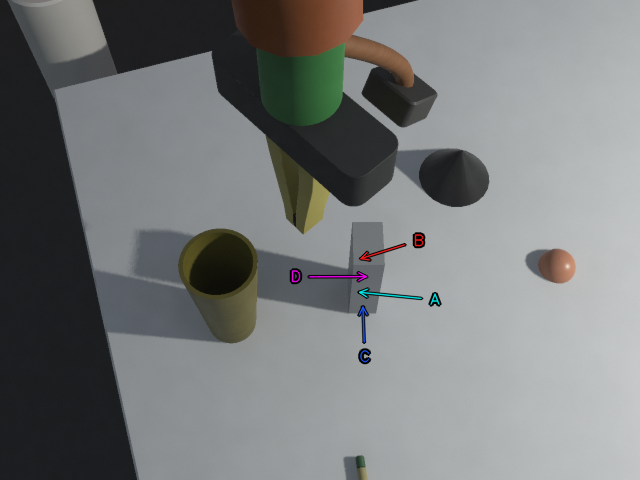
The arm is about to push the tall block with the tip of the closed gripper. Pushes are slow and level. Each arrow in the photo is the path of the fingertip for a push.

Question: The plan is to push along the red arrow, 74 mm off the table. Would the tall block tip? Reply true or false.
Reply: true
